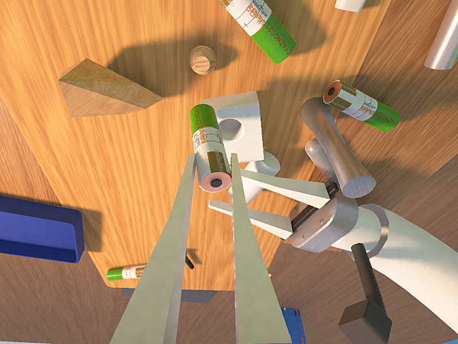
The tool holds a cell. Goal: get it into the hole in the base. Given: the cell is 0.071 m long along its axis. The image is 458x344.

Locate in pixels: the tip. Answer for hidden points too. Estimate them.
[202, 115]

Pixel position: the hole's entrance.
[230, 130]

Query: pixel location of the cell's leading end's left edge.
[189, 115]

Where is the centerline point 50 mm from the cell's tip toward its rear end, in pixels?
[211, 159]

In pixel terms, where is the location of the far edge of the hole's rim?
[229, 141]

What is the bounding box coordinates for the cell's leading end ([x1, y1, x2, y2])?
[189, 103, 215, 125]

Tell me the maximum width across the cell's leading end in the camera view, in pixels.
26 px

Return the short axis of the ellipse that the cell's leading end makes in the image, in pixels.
22 px

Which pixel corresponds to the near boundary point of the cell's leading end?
[202, 103]

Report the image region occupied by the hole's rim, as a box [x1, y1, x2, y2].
[217, 119, 243, 141]

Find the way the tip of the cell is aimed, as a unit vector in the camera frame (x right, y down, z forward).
[-0.19, -0.74, 0.64]

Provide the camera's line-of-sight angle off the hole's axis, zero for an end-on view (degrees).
32.1°

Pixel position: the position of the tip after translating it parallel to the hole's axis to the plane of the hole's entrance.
[203, 109]

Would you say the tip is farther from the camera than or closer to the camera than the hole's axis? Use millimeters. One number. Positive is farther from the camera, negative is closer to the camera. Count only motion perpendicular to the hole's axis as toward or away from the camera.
-19

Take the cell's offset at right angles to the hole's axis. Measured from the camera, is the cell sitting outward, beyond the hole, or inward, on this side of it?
Inward

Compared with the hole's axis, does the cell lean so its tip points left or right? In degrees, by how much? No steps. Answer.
left, 10.6°

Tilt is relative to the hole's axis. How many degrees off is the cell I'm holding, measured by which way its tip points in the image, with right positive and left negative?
-10.6°

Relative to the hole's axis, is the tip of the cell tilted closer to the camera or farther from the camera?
closer

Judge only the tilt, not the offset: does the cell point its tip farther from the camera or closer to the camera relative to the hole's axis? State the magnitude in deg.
closer, 6.5°
